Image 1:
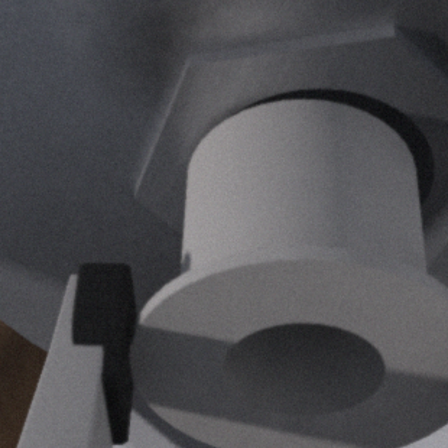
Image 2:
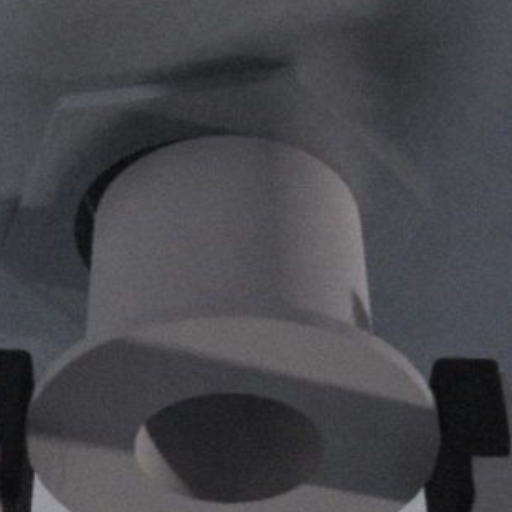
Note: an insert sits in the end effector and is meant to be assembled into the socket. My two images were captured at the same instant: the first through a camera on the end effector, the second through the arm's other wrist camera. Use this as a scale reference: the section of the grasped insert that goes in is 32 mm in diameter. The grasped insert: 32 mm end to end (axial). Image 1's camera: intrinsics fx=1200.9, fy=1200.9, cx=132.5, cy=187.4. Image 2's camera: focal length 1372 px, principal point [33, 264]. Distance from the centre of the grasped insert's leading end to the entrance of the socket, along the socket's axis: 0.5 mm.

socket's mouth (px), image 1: [315, 176]
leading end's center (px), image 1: [300, 182]
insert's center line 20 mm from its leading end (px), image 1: [302, 294]
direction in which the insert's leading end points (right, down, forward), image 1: [0.08, -0.73, 0.68]
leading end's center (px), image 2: [225, 234]
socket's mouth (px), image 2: [207, 235]
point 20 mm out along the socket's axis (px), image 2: [207, 364]
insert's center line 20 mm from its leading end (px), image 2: [227, 362]
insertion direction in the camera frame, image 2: [0.08, -0.74, 0.66]
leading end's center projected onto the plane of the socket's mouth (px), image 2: [225, 231]
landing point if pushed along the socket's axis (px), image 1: [300, 180]
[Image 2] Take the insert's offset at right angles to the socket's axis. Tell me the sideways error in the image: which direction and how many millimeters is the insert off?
Right, 2.2 mm
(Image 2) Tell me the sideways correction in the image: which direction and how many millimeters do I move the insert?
Left, 2.2 mm
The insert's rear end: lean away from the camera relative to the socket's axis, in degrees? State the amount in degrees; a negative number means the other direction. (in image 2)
-1
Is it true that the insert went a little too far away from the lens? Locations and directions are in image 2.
No
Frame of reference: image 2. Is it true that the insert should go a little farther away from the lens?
Yes
